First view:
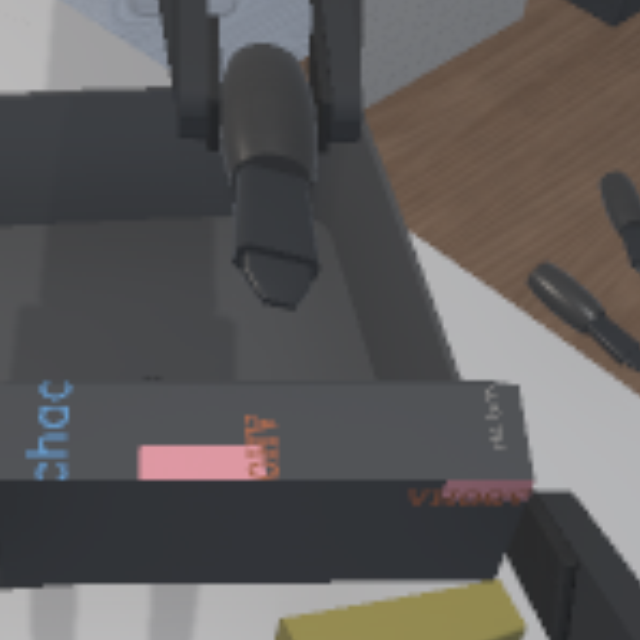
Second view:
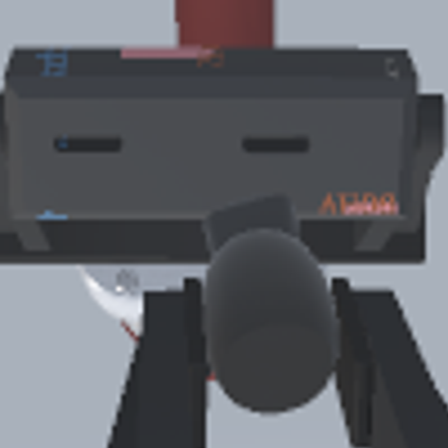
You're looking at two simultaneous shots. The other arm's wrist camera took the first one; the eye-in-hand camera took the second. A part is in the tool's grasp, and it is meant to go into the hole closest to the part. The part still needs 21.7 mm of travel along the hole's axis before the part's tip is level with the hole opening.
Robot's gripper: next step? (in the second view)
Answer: Swing the part's tail end 6 degrees farther from the camera, pivoting on its tip. Roll it 16 degrees clockwise, as seen from its tail end. Move the part 0.0052 m right and 0.0013 m farther from the camera. Then guide it straight in.
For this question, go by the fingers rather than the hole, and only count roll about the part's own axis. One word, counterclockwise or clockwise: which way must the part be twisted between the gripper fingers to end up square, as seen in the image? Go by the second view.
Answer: clockwise
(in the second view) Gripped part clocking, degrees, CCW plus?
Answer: +16°
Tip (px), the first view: (278, 304)
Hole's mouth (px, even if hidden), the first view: (329, 433)
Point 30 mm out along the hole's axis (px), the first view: (314, 255)
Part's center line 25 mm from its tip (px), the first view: (272, 187)
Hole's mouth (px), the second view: (276, 144)
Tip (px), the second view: (246, 200)
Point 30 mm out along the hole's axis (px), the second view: (288, 231)
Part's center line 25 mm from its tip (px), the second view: (258, 266)
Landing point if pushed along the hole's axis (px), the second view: (241, 140)
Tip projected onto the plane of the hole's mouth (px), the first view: (287, 436)
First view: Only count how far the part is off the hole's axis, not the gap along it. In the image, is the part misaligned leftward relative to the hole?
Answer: Yes
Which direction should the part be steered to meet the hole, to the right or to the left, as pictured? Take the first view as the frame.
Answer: It should be steered to the right.
